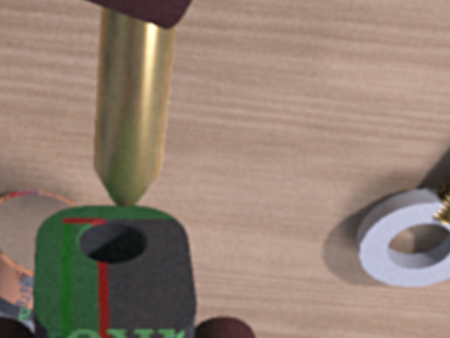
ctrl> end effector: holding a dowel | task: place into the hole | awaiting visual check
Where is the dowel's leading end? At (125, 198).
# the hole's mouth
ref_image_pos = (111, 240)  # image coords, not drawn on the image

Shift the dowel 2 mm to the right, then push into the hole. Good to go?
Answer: Not yet. That move goes the wrong way. Move the dowel 2 mm to the left. Then slide it straight in.
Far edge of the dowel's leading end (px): (125, 190)
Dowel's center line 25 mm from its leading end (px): (135, 53)
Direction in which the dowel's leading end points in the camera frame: [-0.03, 0.73, 0.68]
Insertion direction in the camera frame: [0.00, 0.75, 0.66]
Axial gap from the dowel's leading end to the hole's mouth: 8 mm
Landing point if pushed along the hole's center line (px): (123, 239)
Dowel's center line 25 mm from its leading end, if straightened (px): (130, 51)
